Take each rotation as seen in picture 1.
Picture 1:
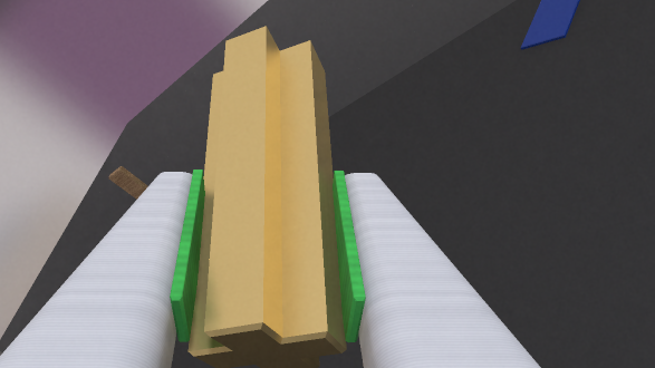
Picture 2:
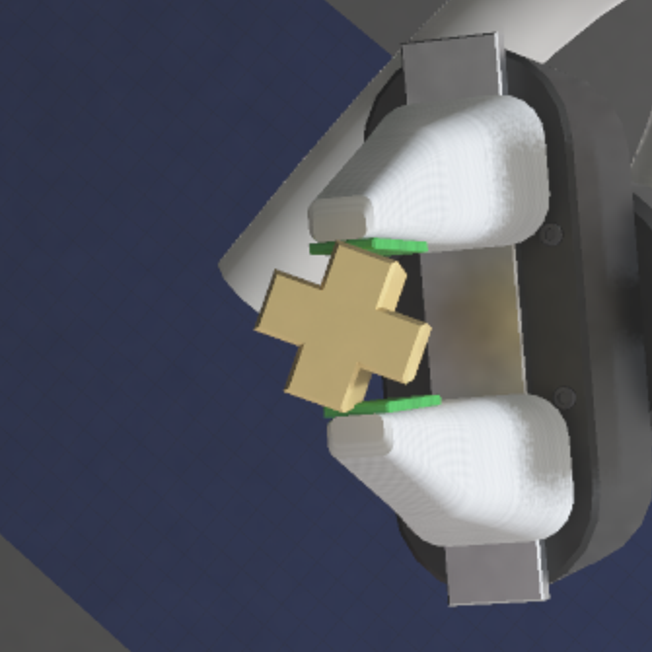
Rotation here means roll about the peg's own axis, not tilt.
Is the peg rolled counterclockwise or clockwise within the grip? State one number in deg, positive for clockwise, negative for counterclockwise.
-24.4
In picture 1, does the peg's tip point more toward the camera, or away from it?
away
